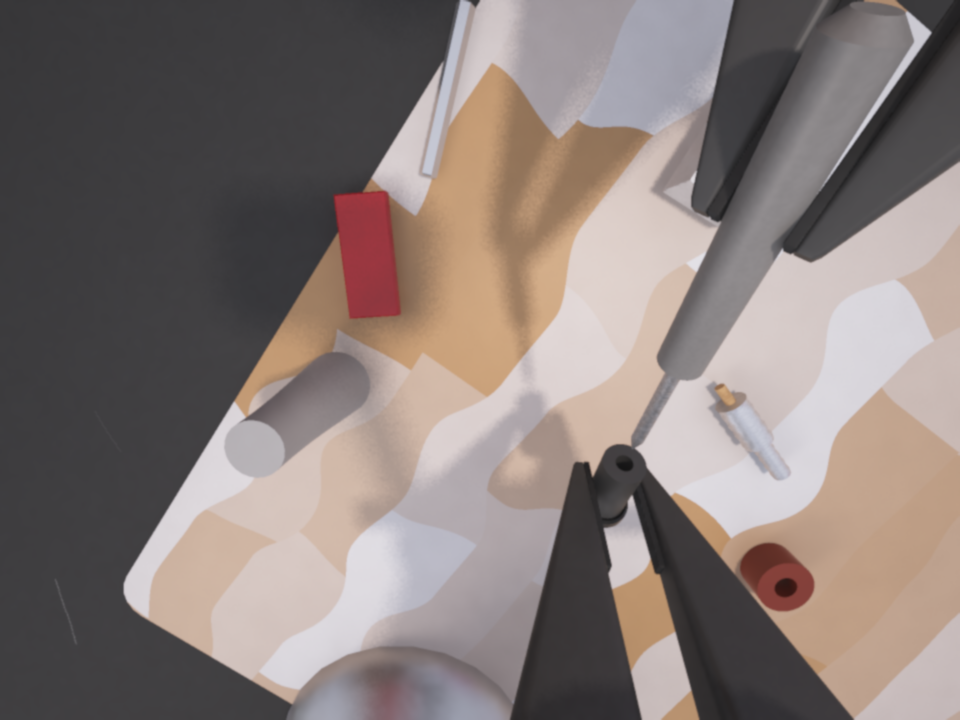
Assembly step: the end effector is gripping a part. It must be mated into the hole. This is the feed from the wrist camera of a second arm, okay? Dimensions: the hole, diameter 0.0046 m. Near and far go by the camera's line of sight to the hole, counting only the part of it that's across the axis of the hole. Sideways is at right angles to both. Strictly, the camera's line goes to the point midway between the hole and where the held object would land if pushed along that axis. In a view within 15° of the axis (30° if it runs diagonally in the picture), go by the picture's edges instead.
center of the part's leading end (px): (632, 448)
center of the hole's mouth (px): (624, 463)
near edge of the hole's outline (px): (620, 469)
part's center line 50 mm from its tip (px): (715, 299)
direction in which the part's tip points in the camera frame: [-0.01, 0.63, 0.78]
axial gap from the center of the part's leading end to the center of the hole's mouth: 0.67 cm
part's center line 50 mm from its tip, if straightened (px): (715, 299)
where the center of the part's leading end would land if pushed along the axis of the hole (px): (625, 461)
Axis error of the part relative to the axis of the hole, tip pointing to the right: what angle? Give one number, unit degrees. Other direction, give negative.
0.0
